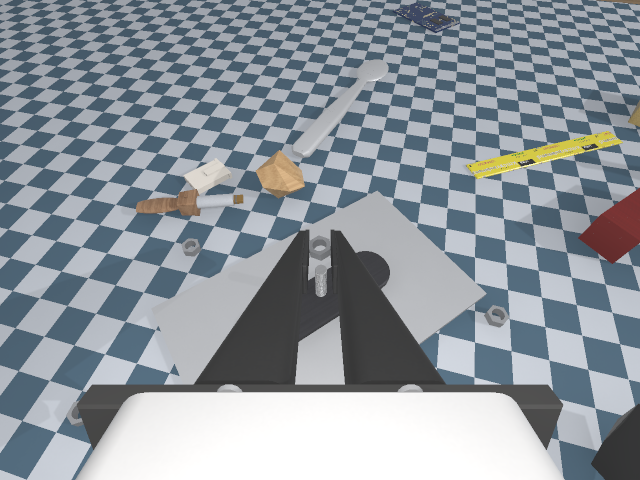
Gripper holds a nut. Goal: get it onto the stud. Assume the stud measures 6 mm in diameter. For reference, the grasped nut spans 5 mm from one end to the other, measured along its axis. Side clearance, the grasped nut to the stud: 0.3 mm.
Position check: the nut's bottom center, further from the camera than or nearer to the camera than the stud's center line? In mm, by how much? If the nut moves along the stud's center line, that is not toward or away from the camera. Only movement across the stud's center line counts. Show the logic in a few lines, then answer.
Bottom at (320, 251), stud at (321, 269)
Gap along the axis ≈ 10.4 mm
Pushed straight on, it lands at (320, 263)
Its miss has a component of 6.2 px further from the camera
Scale that way ≈ 1.74 px/mm
Offset = 6.2 / 1.74 = 3.6 mm
So: 3.6 mm further

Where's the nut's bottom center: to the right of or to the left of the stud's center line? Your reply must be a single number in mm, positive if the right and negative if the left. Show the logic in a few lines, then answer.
Bottom at (320, 251), stud at (321, 269)
Gap along the axis ≈ 10.4 mm
Pushed straight on, it lands at (320, 263)
Its miss has a component of 0.6 px to the left
Scale that way ≈ 2.05 px/mm
Offset = 0.6 / 2.05 = 0.3 mm
So: -0.3

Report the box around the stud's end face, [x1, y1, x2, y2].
[315, 264, 326, 274]

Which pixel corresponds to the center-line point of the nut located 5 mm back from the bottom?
(319, 245)

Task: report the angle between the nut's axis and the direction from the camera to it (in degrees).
34
